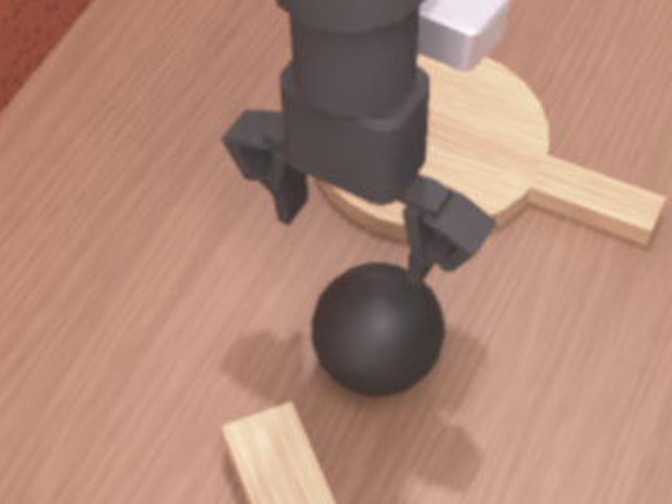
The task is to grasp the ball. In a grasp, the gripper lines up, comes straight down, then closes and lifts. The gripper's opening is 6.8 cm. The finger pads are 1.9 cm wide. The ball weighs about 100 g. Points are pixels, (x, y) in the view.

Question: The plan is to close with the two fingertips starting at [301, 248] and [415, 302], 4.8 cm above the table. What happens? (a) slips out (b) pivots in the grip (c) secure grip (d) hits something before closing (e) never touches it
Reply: d
